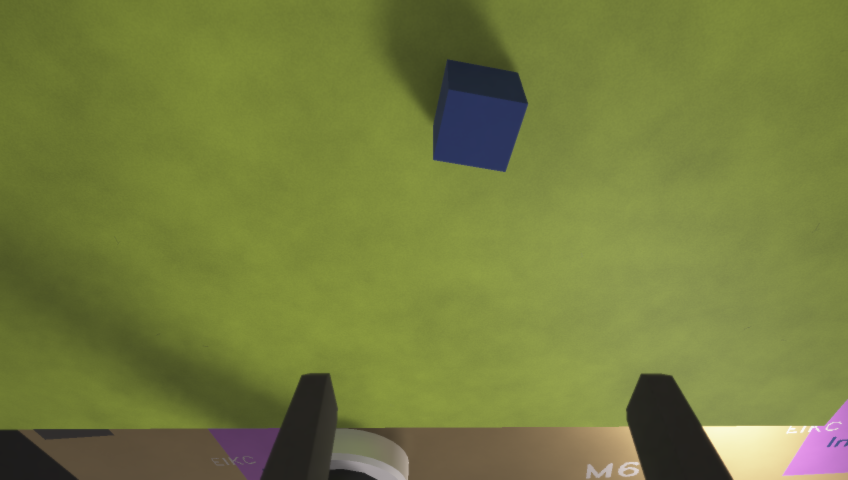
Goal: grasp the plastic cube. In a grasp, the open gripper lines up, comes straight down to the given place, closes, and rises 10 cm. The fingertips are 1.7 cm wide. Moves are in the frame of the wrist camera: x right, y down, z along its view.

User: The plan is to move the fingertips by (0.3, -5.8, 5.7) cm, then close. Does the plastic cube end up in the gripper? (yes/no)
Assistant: no
